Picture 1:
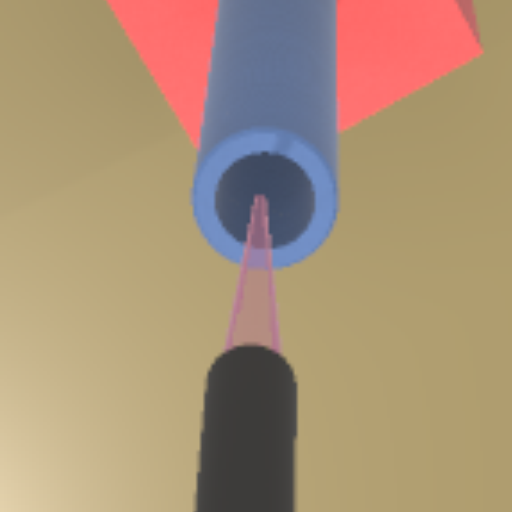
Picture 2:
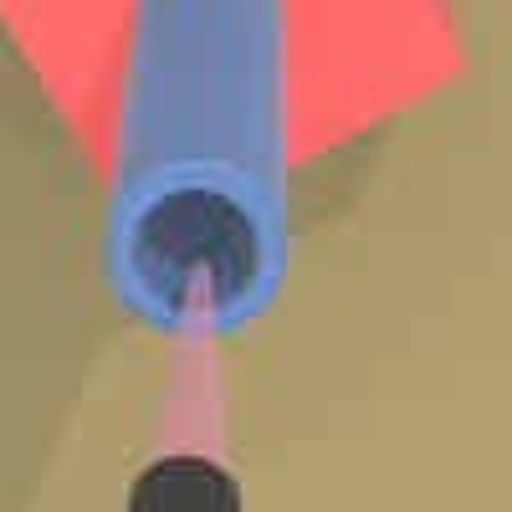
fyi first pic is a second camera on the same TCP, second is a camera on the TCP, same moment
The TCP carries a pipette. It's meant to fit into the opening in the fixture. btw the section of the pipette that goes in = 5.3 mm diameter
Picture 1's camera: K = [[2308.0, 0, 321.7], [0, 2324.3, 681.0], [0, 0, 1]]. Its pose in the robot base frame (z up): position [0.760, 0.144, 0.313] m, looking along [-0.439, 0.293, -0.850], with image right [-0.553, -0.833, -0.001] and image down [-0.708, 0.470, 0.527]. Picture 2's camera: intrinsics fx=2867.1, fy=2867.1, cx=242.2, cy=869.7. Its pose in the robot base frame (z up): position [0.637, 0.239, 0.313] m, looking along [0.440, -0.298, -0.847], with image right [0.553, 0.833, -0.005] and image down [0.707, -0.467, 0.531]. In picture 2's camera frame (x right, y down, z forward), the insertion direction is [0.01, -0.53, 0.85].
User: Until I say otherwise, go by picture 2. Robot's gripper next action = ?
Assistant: It's lined up and straight, so slide it straight in.
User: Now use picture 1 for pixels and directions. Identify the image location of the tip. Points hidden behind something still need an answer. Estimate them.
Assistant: [260, 199]
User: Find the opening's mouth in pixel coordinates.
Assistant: [265, 201]
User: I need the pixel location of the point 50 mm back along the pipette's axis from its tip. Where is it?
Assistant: [249, 424]
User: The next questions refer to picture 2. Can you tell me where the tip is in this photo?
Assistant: [201, 266]
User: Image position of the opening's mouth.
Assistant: [196, 250]
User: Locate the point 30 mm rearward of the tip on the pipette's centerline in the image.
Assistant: [190, 425]
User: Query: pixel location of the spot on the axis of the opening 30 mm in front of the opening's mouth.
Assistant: [187, 404]
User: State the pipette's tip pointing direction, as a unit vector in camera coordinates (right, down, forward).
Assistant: [0.01, -0.54, 0.84]
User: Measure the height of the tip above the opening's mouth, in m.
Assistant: 0.0015 m
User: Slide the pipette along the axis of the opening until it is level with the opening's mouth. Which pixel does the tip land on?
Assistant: [201, 259]
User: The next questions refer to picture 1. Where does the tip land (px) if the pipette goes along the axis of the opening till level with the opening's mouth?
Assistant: [260, 194]
